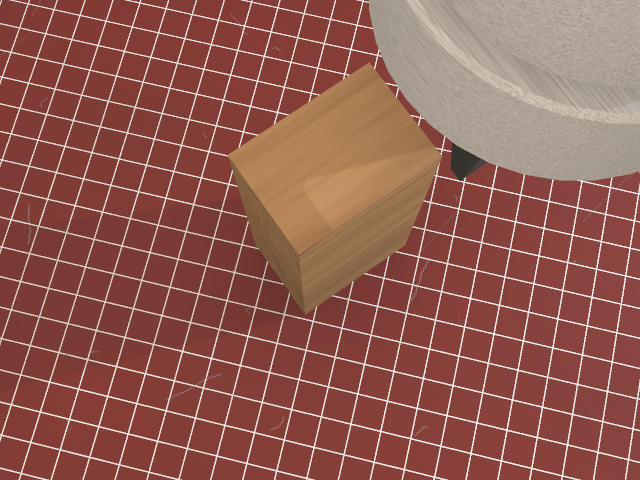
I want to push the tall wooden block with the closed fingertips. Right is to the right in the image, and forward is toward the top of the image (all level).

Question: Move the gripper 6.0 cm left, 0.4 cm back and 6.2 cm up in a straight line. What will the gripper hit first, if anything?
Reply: The tall wooden block
